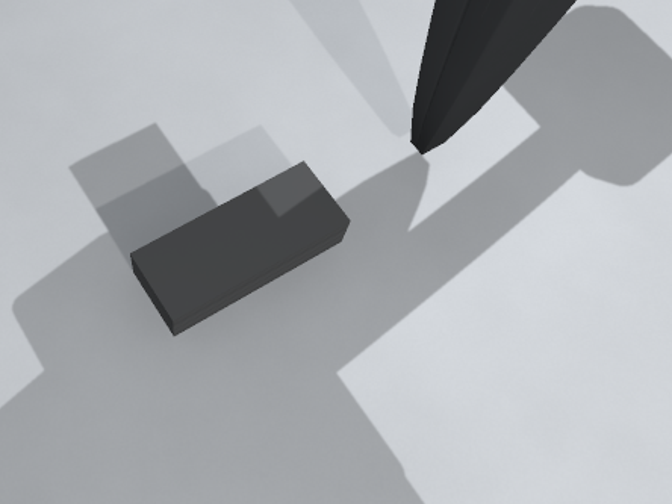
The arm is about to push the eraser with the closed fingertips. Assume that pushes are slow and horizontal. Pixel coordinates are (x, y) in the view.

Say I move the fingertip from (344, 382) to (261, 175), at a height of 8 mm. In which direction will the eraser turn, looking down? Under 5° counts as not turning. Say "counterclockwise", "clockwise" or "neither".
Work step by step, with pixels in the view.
In the view, it goes mostly up.
The center of mass is at (239, 247).
The push's line passes right of the center of mass.
Pushing up, right of the center of mass, turns it counterclockwise.
Answer: counterclockwise
